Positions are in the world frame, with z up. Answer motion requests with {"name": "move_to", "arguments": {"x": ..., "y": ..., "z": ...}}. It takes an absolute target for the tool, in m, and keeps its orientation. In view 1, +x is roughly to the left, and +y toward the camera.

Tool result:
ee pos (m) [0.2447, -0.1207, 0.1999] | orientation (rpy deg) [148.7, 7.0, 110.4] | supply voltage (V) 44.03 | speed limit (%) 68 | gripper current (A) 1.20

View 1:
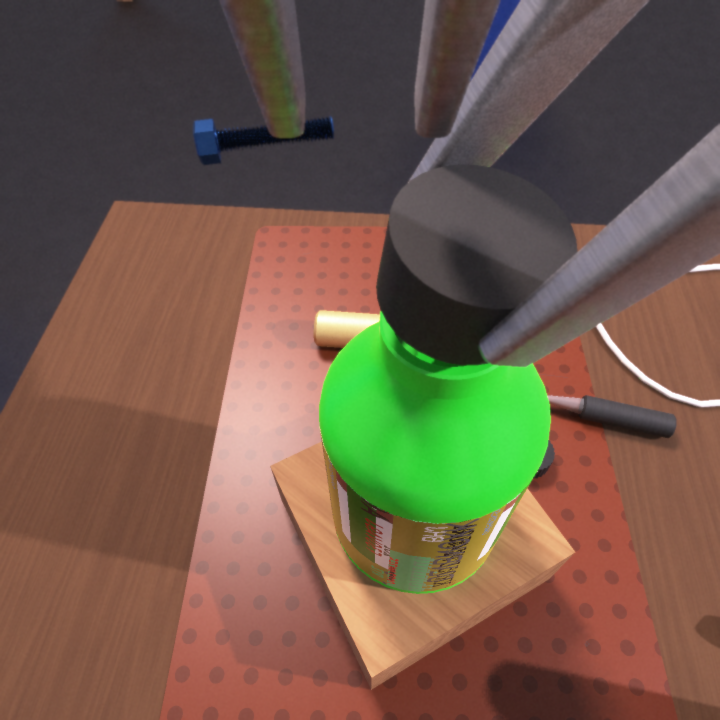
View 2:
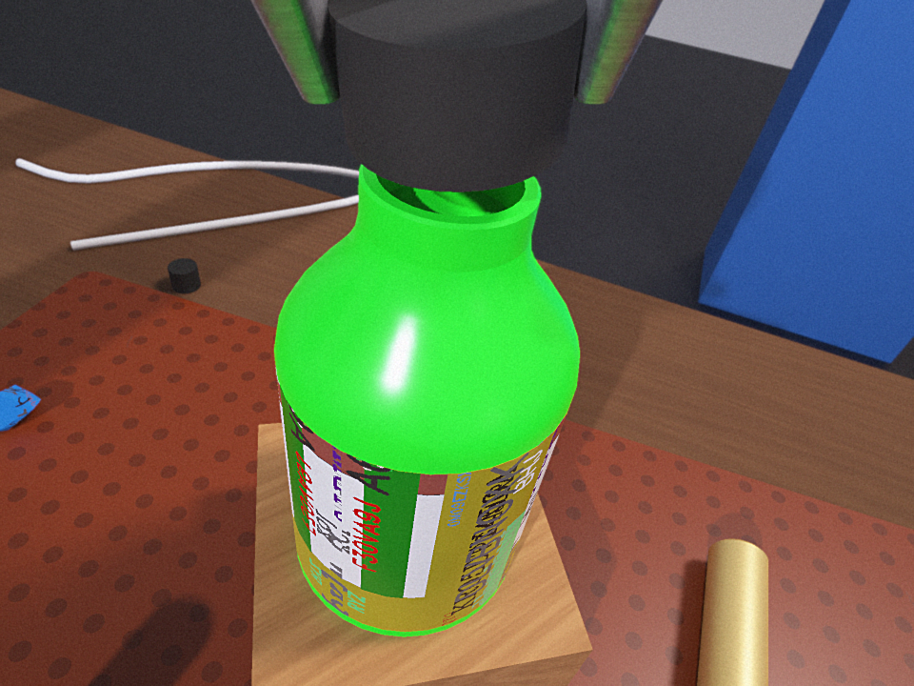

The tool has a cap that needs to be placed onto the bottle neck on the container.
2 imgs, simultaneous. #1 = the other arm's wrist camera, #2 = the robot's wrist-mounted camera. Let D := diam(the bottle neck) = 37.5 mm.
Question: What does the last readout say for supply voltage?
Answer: 44.03 V
